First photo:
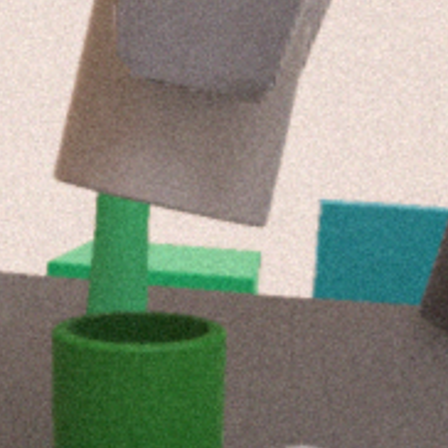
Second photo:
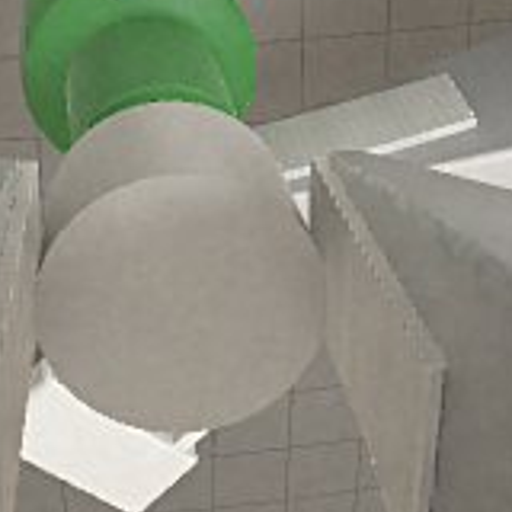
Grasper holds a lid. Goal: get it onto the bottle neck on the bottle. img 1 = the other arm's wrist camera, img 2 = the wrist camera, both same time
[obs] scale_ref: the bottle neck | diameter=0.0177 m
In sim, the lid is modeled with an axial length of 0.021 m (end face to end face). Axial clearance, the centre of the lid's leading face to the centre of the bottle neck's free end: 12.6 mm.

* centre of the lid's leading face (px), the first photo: (159, 202)
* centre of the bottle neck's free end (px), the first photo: (139, 327)
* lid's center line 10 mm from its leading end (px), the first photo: (181, 105)
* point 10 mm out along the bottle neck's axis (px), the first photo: (139, 229)
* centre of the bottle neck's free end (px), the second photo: (161, 162)
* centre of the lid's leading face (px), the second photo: (168, 214)
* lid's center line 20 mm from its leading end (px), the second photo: (181, 306)
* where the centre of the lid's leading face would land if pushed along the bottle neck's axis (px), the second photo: (152, 148)
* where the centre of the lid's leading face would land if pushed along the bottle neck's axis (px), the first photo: (158, 326)
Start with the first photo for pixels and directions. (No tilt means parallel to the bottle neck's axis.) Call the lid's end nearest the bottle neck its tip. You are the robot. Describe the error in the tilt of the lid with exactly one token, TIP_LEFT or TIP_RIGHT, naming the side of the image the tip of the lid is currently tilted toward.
TIP_LEFT
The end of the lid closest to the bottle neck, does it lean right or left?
It leans left.
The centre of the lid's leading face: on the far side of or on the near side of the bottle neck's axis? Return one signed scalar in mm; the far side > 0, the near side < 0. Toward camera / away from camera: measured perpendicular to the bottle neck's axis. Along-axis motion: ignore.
0.6
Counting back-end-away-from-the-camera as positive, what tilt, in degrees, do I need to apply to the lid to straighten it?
-2 degrees
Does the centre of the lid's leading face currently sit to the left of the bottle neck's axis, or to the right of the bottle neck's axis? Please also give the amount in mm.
right, 1.9 mm
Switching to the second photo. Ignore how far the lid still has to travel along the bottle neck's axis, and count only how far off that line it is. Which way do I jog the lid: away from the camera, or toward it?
away
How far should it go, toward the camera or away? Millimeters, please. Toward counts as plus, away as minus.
-1.9 mm
